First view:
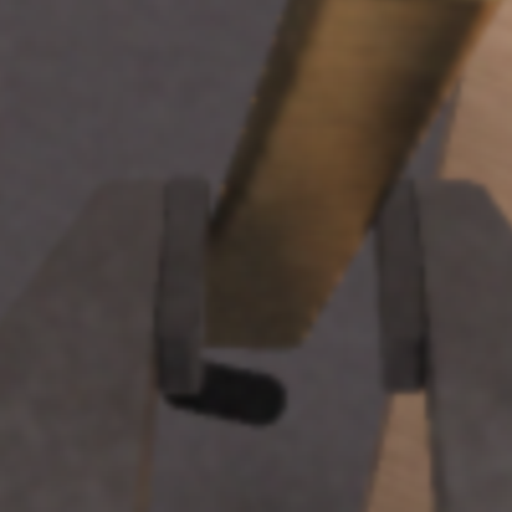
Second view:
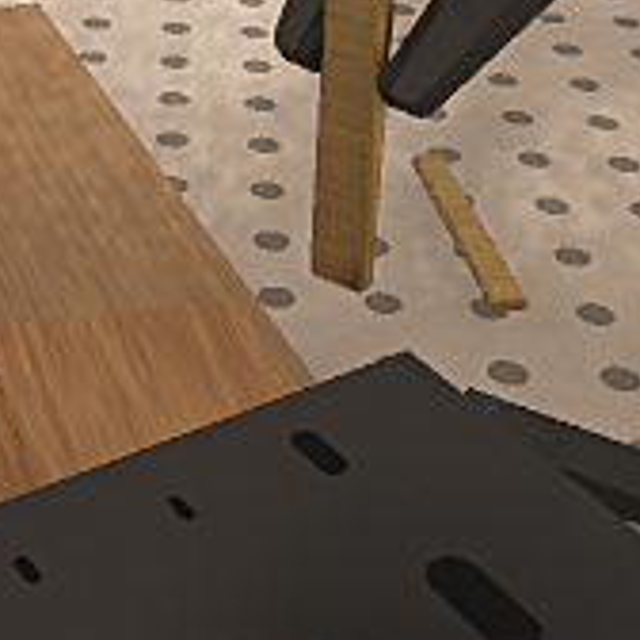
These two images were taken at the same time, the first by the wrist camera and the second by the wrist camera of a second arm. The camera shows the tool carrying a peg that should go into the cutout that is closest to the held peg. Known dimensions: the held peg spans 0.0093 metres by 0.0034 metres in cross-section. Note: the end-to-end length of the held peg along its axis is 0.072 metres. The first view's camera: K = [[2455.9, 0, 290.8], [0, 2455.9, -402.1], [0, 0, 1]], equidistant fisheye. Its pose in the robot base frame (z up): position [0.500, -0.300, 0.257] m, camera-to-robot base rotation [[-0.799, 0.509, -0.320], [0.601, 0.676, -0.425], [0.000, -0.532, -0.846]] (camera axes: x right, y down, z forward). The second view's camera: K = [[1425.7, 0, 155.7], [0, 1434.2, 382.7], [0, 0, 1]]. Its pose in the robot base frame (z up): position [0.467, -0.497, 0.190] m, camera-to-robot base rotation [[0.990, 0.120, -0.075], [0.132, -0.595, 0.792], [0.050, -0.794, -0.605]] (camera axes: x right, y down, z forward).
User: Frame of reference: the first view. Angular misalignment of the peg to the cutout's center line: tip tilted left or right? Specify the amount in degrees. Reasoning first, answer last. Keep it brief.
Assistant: Tip at [241, 327]
50 mm back along its center line: [341, 113]
If it were straight, that would be at [223, 71]
The difference has a component of 117.9 px right
At about 19.65 px/mm, that's 117.9 / 19.65 = 6.0 mm
Its upper end leans asin(6.0 / 50) = 7° that way, so its tip points left
=> left, 7°

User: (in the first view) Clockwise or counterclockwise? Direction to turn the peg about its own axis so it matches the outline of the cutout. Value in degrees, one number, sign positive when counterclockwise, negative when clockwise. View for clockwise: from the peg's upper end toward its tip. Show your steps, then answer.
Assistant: Across its tip, its midline runs from [182, 325] to [300, 328]
Matched to the cutout, that would run from [184, 312] to [298, 341]
So it's rolled about 13° counterclockwise
=> -13

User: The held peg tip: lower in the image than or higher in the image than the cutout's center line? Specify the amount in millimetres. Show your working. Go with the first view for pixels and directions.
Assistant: Tip at [241, 327], cutout at [222, 391]
Gap along the axis ≈ 26.7 mm
Pushed straight in, it lands at [247, 413]
Its miss has a component of 21.4 px down in the image
Scale that way ≈ 11.96 px/mm
Offset = 21.4 / 11.96 = 1.8 mm
=> lower, 1.8 mm

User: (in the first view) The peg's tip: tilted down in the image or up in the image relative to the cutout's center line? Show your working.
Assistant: Tip at [241, 327]
50 mm back along its center line: [341, 113]
If it were straight, that would be at [223, 71]
The difference has a component of 39.1 px down in the image
At about 18.26 px/mm, that's 39.1 / 18.26 = 2.1 mm
Its upper end leans asin(2.1 / 50) = 2° that way, so its tip points up in the image
=> up

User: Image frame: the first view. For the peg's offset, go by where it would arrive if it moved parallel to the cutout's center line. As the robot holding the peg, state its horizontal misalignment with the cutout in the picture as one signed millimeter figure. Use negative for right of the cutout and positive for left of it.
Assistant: -2.0 mm
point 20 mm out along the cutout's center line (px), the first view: [215, 327]
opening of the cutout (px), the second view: [319, 452]
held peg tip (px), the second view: [340, 281]
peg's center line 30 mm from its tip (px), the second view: [355, 55]
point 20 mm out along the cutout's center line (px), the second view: [337, 335]
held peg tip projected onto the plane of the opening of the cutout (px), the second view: [316, 439]

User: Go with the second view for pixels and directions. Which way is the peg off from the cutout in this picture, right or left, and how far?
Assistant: Left, 0.7 mm

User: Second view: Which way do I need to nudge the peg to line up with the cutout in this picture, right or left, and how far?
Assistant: Right, 0.7 mm
